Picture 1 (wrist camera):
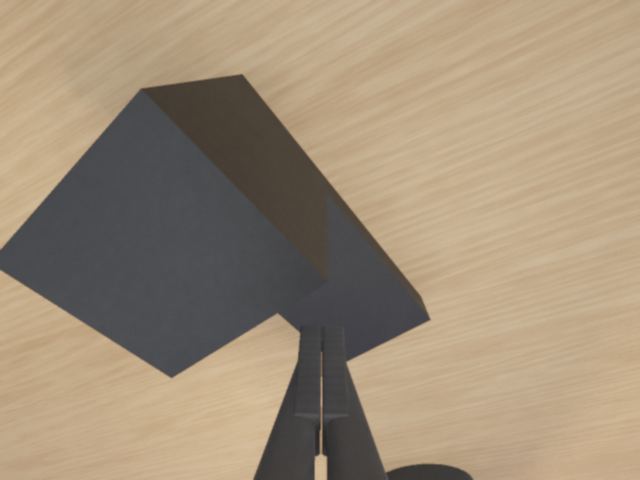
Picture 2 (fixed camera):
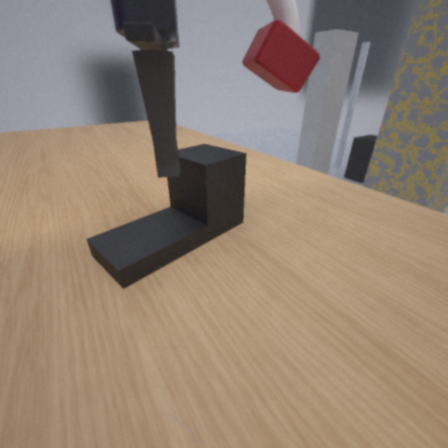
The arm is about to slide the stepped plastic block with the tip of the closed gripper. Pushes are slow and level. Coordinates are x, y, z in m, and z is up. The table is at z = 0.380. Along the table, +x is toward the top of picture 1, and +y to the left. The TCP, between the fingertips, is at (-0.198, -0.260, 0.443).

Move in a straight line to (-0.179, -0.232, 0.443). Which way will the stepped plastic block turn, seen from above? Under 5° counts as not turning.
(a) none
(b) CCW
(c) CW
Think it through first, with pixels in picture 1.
The push goes from (321, 345) to (210, 293).
In picture 1, it goes mostly left.
The center of mass is at (256, 235). Projected to the push's height, it's at (230, 302).
The push's line passes through the center of mass.
Pushing left, through the center of mass, slides it with almost no turn.
Answer: a
